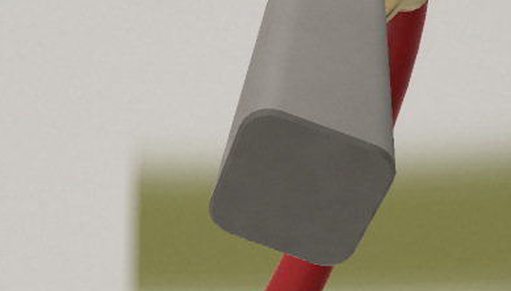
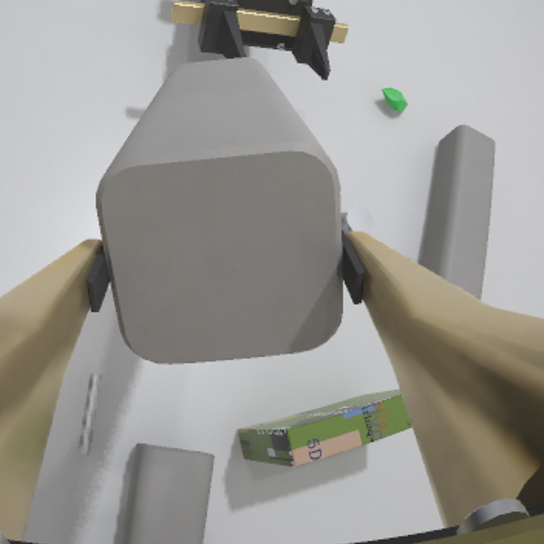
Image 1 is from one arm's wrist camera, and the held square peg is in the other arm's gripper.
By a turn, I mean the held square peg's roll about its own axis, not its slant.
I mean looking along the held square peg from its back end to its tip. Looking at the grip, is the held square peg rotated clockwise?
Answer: No
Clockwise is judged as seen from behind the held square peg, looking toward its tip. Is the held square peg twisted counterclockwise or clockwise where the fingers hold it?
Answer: Counterclockwise
